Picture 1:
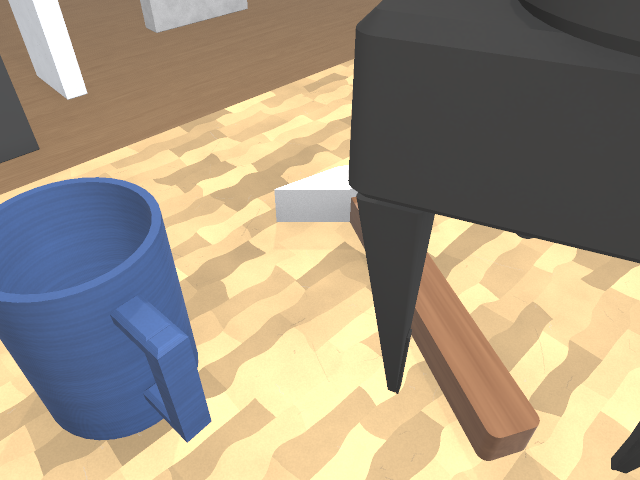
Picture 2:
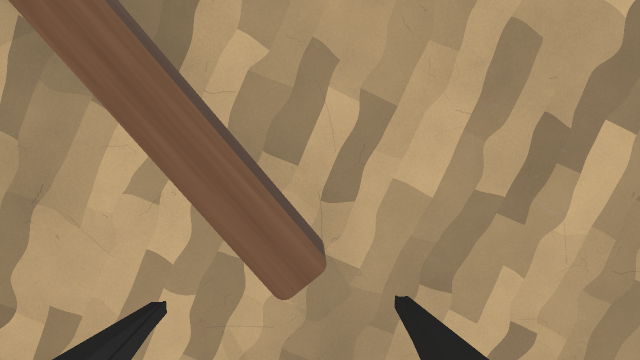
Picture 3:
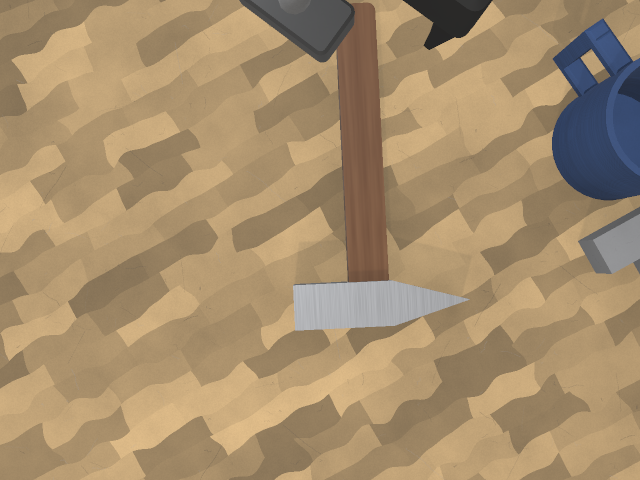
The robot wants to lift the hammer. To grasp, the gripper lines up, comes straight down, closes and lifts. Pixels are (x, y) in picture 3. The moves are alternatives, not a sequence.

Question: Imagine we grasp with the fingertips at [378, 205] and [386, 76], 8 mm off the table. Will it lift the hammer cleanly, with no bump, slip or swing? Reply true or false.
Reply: false

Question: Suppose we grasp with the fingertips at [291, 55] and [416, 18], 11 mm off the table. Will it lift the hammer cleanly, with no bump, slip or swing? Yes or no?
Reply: No
